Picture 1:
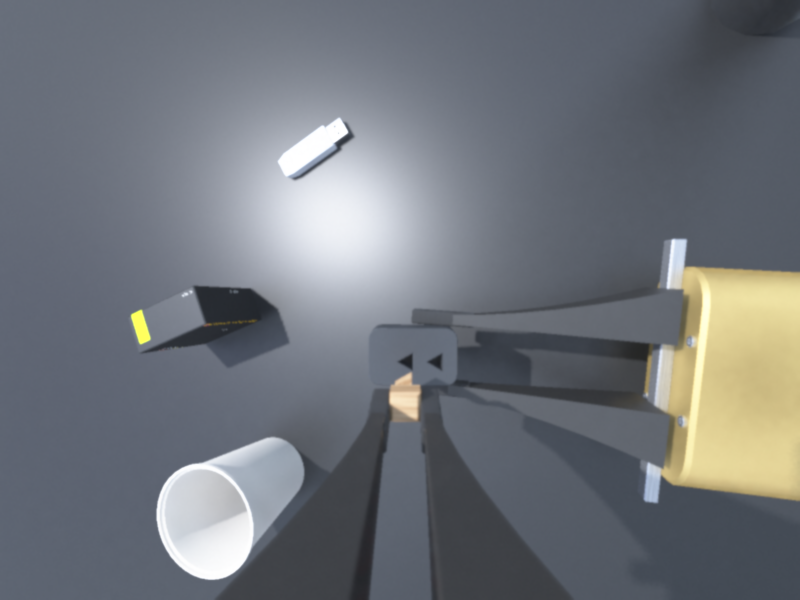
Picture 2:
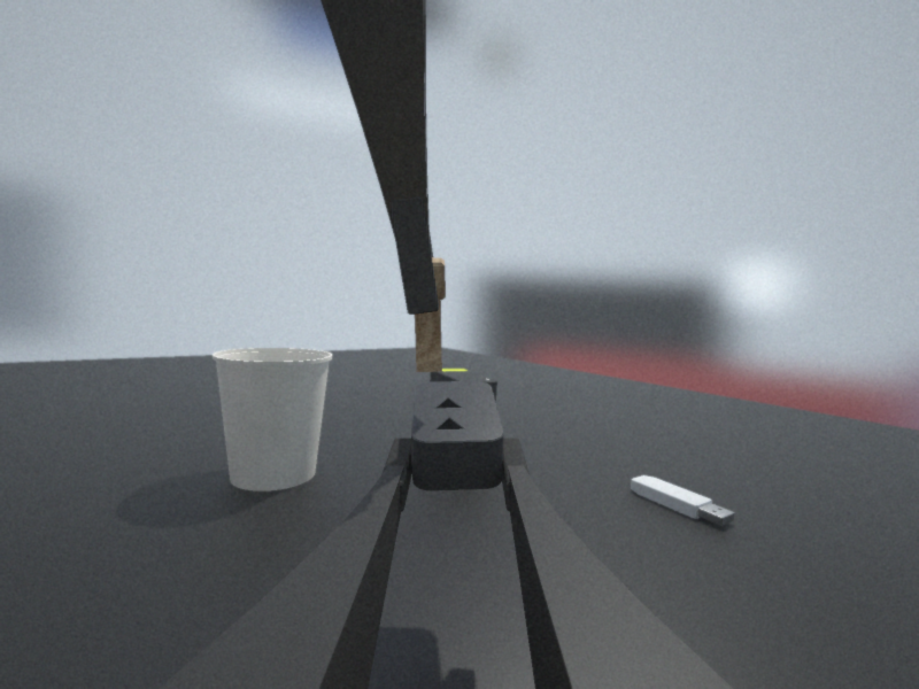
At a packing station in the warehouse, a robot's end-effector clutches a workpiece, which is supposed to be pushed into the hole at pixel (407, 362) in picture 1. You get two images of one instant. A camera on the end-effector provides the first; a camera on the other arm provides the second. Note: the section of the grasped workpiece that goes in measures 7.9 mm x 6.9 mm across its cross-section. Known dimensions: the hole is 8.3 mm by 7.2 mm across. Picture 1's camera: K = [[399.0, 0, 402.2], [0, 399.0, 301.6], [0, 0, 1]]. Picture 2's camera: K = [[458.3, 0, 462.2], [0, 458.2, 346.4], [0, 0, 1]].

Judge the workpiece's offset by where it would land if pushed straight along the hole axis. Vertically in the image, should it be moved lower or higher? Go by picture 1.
Higher

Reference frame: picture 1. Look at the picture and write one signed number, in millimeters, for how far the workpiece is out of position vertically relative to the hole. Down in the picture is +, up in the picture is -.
+5.9 mm

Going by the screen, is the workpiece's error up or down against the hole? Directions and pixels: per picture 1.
The error is down on the screen.
